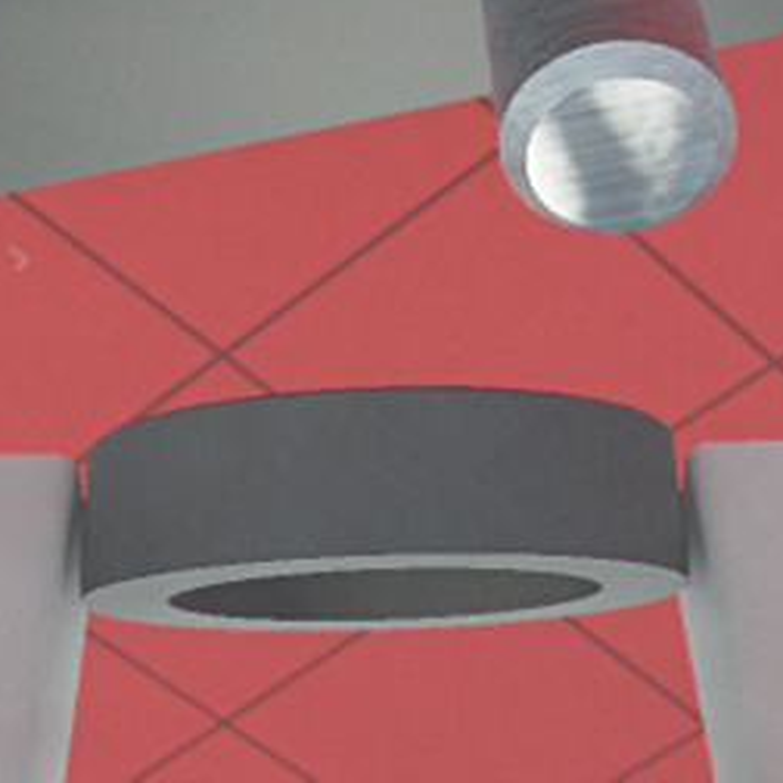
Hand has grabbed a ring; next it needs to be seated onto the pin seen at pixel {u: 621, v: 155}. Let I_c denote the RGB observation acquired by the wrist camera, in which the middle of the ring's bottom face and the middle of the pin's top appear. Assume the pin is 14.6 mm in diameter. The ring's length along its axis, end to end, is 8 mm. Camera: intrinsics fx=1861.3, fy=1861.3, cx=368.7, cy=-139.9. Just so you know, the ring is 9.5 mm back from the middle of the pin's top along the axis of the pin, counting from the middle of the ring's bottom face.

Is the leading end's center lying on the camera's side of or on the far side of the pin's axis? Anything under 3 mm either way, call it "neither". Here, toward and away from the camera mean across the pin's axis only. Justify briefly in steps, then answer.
Leading end at [380, 448], pin at [621, 155]
Gap along the axis ≈ 9.5 mm
Pushed straight on, it lands at [377, 336]
Its miss has a component of 153.6 px away from the camera
Scale that way ≈ 12.52 px/mm
Offset = 153.6 / 12.52 = 12.3 mm
Answer: Far side

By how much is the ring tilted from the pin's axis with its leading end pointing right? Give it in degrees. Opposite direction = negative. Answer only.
+3

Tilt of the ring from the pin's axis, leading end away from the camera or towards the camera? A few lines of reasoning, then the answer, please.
If it were straight, the ring would be seen about 46° from end-on
It's seen about 80° from end-on
Its rear end leans 80 - 46 = 34° away from the camera, so its leading end points towards the camera
Answer: Towards
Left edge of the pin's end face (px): [528, 165]
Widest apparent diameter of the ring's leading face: 587 px
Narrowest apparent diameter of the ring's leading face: 112 px
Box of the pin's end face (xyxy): [528, 79, 715, 229]
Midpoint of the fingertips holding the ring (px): [382, 497]
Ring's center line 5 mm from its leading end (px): [383, 537]
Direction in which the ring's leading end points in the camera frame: [-0.03, -0.88, 0.47]
